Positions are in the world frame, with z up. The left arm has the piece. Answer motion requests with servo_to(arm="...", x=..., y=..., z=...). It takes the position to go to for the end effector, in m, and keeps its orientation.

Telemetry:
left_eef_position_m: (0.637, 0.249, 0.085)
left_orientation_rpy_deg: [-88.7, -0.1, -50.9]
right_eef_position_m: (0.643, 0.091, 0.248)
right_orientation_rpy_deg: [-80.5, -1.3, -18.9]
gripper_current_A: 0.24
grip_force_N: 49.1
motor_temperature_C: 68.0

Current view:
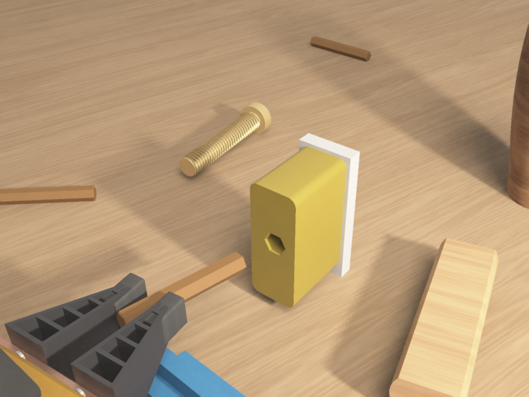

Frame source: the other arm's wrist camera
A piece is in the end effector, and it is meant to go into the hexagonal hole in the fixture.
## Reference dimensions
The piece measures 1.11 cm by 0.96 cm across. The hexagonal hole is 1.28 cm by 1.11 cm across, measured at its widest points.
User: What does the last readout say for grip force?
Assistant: 49.1 N

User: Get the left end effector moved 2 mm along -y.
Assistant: servo_to(arm="left", x=0.637, y=0.247, z=0.085)
